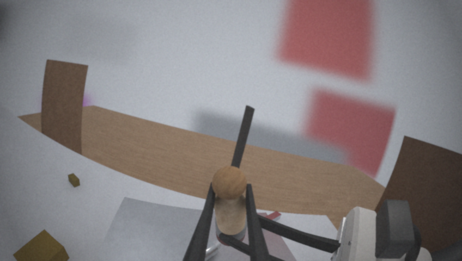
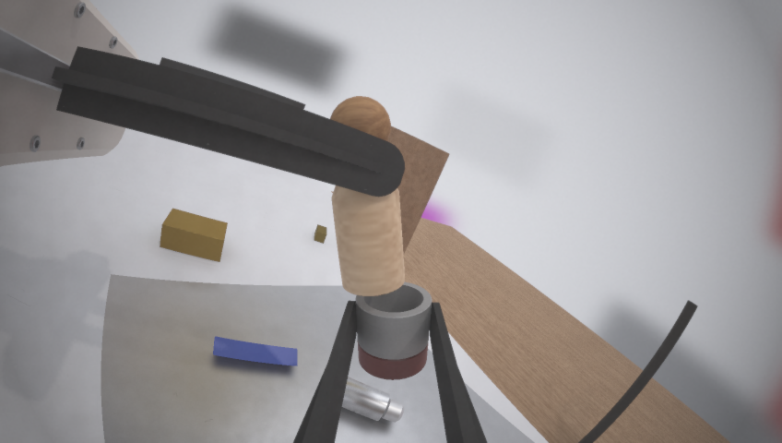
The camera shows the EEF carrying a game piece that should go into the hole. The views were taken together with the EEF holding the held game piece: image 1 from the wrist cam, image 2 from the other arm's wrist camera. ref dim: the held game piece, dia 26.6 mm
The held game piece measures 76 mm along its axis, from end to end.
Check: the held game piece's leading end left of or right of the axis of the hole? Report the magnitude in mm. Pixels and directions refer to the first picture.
Left, 0.2 mm
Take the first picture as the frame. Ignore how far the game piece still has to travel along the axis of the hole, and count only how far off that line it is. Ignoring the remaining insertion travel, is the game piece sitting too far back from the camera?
No.
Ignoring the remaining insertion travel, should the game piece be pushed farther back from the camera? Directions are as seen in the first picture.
Yes.
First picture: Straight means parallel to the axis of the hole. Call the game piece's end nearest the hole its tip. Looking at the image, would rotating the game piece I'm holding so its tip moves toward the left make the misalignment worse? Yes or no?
No
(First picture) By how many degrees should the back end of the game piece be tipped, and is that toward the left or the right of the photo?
3°, toward the right.
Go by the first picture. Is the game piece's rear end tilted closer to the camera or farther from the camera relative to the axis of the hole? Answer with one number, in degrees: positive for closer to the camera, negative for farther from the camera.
4
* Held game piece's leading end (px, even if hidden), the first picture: (231, 222)
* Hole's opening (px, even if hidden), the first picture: (231, 219)
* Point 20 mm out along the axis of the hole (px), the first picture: (232, 209)
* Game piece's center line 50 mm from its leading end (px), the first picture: (229, 194)
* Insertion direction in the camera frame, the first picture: [-0.03, 0.88, 0.48]
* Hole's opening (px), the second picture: (393, 297)
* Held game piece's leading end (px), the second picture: (373, 282)
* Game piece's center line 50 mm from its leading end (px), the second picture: (362, 162)
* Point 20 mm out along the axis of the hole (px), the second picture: (394, 255)
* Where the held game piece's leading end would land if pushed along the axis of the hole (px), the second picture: (373, 301)
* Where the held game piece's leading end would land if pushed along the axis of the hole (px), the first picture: (230, 227)
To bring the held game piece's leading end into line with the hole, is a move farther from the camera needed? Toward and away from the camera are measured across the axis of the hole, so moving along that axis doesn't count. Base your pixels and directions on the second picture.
Yes
